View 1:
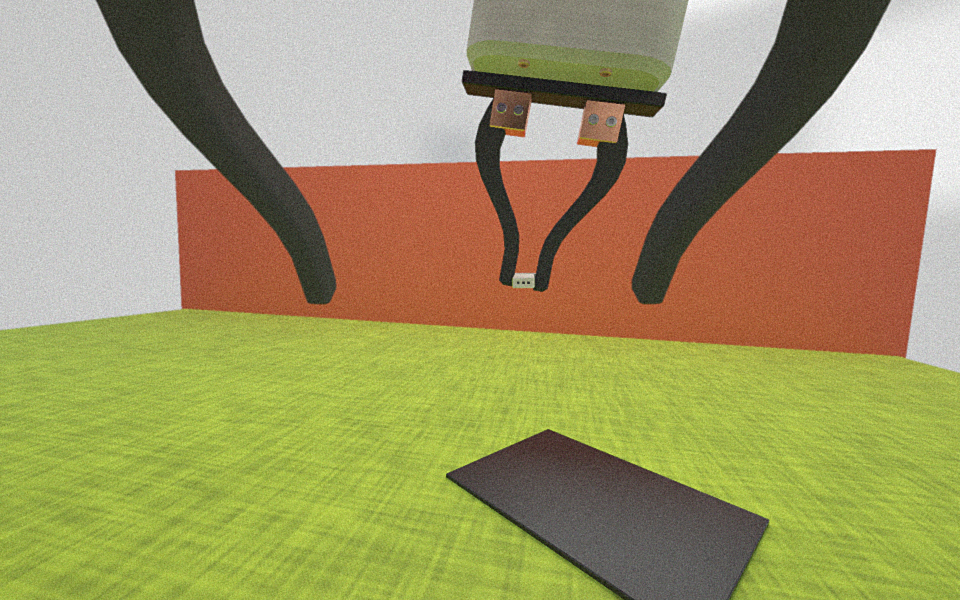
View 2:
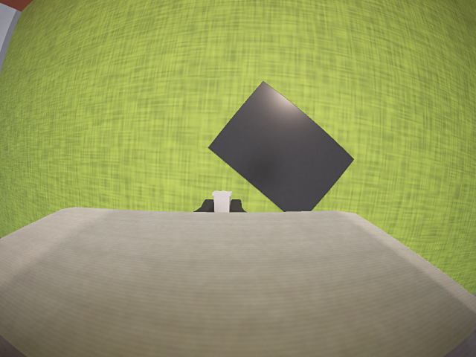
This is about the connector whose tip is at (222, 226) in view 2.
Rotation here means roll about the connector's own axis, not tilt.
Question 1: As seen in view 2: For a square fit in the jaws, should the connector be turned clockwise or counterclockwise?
counterclockwise
